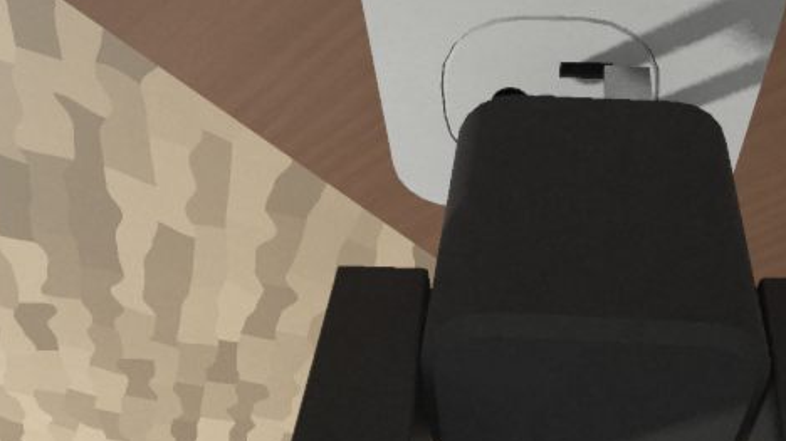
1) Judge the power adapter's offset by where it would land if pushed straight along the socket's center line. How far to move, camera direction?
2.5 mm away from the camera.
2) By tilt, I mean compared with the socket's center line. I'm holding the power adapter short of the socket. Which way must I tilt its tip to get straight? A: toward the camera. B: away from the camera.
A
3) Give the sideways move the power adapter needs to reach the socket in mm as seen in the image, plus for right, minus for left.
-5.5 mm
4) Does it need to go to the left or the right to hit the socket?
left
